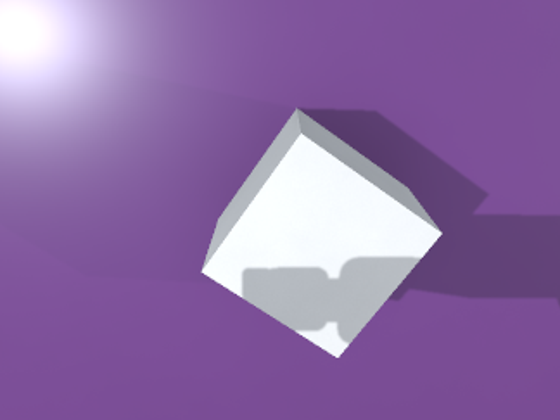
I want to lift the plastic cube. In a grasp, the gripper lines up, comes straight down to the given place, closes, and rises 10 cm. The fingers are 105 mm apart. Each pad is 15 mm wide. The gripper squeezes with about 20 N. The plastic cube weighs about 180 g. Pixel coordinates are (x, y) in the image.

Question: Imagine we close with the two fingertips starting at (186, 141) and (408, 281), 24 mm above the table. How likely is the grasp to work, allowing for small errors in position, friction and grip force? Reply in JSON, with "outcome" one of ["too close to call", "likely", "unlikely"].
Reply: {"outcome": "likely"}
